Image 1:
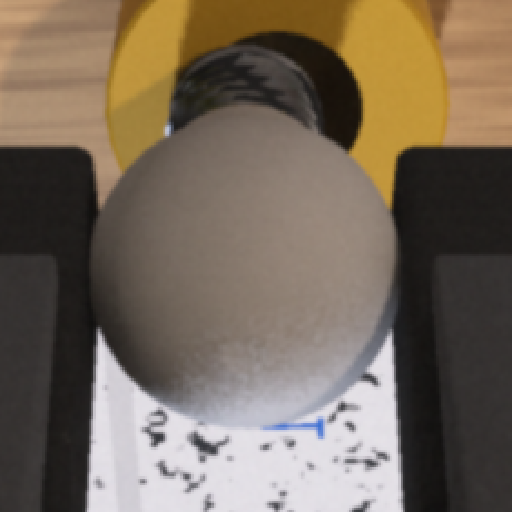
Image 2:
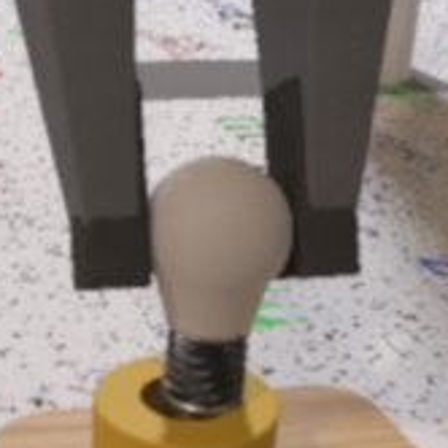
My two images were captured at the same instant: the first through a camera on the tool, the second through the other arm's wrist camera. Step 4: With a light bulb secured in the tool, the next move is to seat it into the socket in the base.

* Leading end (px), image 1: (244, 113)
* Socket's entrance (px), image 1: (277, 112)
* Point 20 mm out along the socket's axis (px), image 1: (282, 234)
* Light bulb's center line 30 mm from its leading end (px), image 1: (245, 313)
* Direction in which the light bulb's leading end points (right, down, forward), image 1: [0.00, -0.49, 0.87]
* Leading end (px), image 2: (202, 394)
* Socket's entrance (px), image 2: (186, 396)
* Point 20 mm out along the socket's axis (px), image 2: (195, 267)
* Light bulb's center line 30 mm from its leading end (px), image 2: (218, 194)
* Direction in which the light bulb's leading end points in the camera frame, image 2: [-0.03, 0.91, 0.41]
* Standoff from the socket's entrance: 0.1 mm
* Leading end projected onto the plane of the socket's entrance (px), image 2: (202, 395)
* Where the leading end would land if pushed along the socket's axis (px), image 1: (244, 113)
